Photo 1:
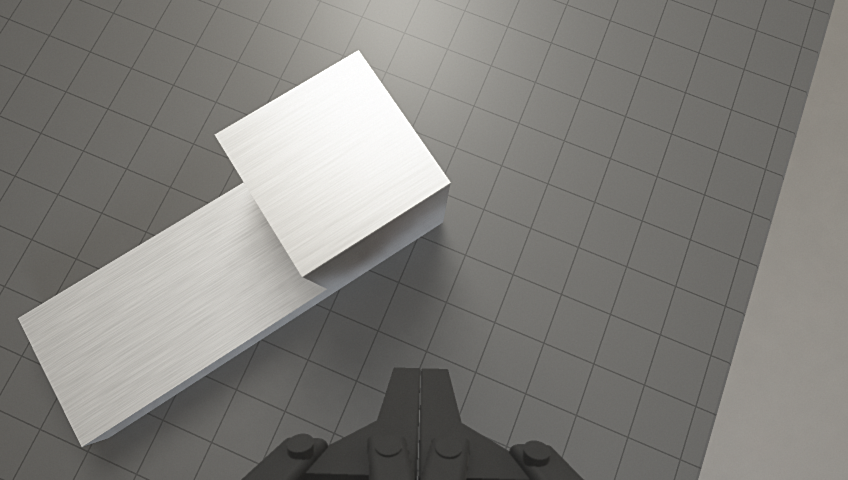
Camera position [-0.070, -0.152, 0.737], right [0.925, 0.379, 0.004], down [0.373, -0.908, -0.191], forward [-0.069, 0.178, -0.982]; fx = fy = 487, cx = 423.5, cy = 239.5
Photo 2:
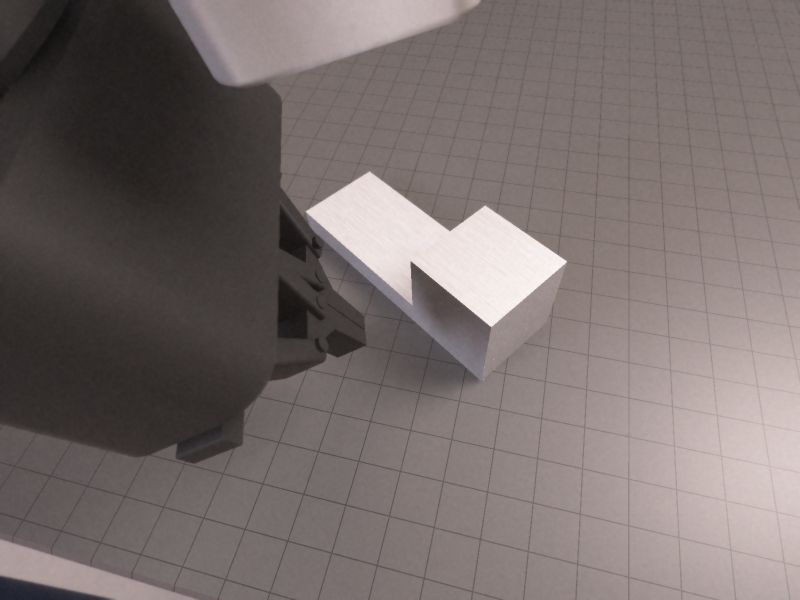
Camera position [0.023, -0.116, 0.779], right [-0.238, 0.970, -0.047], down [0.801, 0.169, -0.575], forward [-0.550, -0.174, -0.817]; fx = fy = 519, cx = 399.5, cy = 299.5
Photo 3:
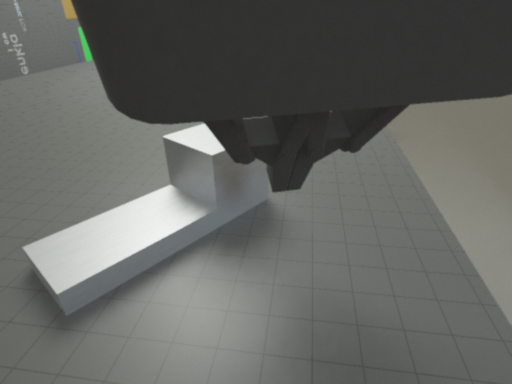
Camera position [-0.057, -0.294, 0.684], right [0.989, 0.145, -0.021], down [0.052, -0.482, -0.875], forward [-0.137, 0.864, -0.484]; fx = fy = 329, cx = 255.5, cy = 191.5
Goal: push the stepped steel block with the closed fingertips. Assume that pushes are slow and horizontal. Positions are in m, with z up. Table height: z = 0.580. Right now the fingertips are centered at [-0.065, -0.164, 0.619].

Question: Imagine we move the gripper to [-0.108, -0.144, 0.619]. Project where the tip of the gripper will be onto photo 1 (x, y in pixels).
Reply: [291, 244]

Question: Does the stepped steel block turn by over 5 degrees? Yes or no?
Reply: No

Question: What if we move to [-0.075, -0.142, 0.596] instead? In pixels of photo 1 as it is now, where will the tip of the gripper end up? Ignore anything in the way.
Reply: [418, 297]

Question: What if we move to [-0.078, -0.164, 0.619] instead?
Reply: [370, 371]

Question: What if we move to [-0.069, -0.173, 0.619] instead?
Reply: [391, 422]
